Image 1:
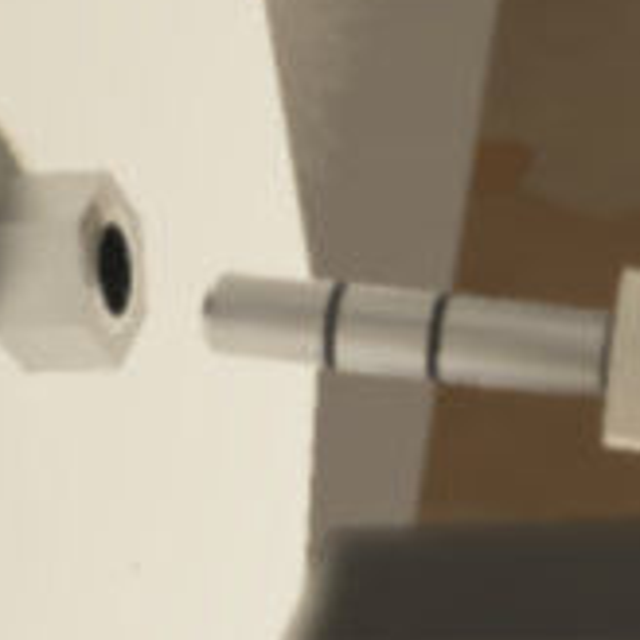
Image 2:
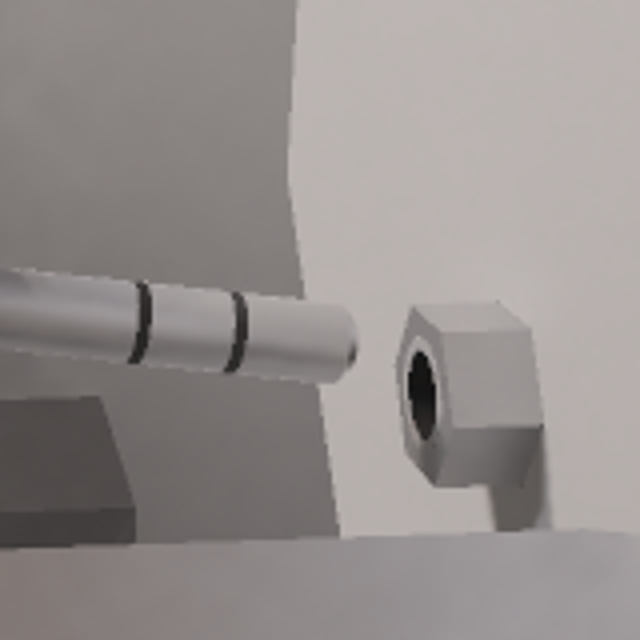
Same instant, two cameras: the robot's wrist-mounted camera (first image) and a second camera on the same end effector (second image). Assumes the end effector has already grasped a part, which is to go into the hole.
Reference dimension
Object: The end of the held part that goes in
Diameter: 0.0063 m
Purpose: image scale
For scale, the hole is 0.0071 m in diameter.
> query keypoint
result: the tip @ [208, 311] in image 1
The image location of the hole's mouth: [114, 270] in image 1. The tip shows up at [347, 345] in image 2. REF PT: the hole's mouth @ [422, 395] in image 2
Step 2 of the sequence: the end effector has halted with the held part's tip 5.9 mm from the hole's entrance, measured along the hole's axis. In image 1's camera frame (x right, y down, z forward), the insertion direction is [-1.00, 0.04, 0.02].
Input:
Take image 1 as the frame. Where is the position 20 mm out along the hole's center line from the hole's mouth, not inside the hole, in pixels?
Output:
[390, 259]
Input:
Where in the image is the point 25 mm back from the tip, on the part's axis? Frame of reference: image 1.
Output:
[549, 349]
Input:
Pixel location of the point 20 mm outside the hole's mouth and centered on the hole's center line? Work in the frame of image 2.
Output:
[167, 404]
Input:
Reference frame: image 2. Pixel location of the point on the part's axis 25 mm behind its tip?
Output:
[33, 311]
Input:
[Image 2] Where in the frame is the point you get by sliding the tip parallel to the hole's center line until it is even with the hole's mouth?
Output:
[423, 342]
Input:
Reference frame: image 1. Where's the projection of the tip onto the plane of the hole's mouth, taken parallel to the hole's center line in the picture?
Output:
[129, 314]
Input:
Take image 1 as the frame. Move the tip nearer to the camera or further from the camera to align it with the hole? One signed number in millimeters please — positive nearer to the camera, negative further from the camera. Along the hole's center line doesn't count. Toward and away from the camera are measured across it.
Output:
2.6
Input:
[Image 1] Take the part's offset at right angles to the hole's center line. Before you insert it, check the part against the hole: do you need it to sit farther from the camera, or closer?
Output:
Closer
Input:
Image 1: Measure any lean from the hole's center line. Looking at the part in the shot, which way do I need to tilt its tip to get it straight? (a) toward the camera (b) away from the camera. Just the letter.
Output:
b
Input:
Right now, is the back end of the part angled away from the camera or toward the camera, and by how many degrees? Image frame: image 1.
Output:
Away from the camera, 3 degrees
